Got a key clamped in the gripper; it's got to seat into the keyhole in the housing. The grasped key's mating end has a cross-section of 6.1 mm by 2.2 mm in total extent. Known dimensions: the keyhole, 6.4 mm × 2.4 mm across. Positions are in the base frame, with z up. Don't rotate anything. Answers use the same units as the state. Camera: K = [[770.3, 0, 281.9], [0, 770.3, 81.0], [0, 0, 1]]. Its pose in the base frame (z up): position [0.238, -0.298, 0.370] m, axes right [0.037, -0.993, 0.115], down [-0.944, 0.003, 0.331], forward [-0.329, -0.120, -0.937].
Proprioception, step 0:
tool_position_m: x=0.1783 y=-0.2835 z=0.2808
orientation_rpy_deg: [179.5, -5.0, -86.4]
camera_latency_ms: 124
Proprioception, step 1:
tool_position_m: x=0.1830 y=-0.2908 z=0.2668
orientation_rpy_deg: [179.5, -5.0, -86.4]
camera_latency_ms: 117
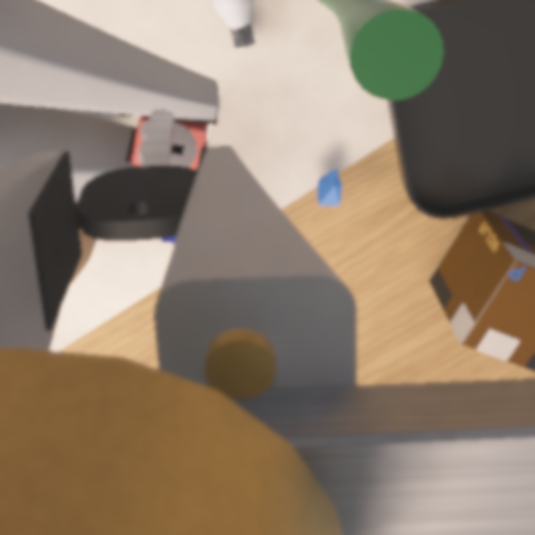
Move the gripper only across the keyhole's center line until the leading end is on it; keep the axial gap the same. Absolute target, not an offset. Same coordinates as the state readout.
x=0.1714 y=-0.2918 z=0.2670
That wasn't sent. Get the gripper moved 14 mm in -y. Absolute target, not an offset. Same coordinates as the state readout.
x=0.1830 y=-0.3048 z=0.2668
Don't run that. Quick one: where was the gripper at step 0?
x=0.1783 y=-0.2835 z=0.2808
